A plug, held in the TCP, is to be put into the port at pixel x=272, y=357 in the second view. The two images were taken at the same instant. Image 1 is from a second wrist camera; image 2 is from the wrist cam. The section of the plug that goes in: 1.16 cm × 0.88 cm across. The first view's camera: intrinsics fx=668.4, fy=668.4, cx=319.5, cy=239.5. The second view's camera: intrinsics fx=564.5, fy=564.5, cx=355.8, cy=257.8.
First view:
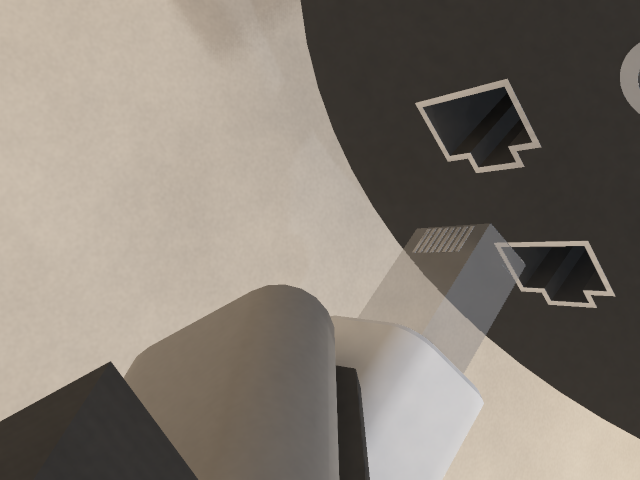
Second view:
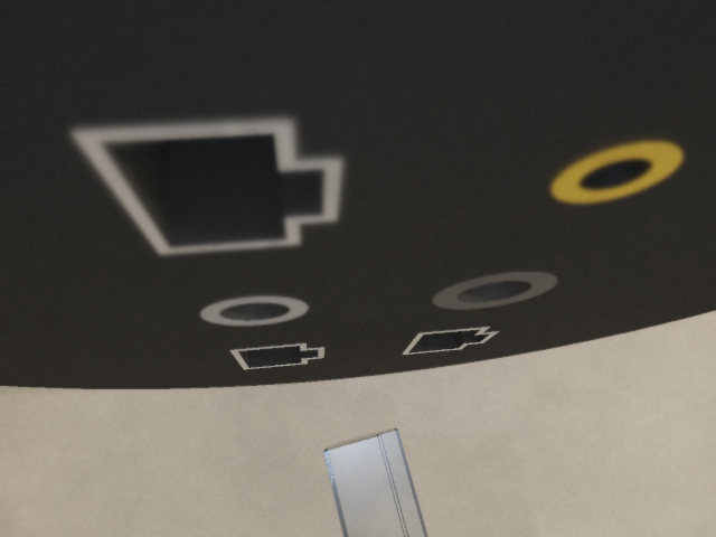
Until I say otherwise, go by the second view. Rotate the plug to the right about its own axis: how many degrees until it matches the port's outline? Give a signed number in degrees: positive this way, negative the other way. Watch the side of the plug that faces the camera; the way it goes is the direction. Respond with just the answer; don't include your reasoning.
+4
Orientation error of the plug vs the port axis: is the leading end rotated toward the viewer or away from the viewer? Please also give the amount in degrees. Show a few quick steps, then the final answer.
If it were straight, the plug would be seen about 88° from end-on
It's seen about 91° from end-on
Its rear end leans 91 - 88 = 3° away from the viewer, so its leading end points toward the viewer
Final answer: Toward, 3°
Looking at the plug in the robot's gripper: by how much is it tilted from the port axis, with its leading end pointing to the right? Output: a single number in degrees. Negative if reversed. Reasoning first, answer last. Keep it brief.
Leading end at (351, 440)
10 mm back along its center line: (374, 528)
If it were straight, that would be at (360, 532)
The difference has a component of 14.2 px to the right
At about 8.77 px/mm, that's 14.2 / 8.77 = 1.6 mm
Its rear end leans asin(1.6 / 10) = 9° that way, so its leading end points to the left
Final answer: -9
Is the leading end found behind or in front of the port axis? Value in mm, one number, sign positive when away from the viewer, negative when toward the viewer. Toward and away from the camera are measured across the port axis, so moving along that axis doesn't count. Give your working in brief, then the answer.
The second view: leading end at (351, 440), port at (272, 357)
The first view: leading end at (469, 244), port at (475, 123)
Let g be the gap along the axis, d the offset away from the second view's camera, and s the offset to the right in the second view
s ≈ 8.9 mm
In the second view it looks 10.4 mm out along the axis: 0.98 g + 0.18 d - 0.01 s = 10.4
In the first view it looks 9.9 mm out along the axis: 0.73 g + 0.61 d + 0.32 s = 9.9
Solving: g = 11.0 mm, d = -1.6 mm
Final answer: -1.6
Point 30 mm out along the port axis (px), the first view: (312, 302)
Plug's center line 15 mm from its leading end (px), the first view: (400, 355)
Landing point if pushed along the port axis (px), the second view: (342, 348)
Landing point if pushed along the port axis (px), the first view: (517, 184)
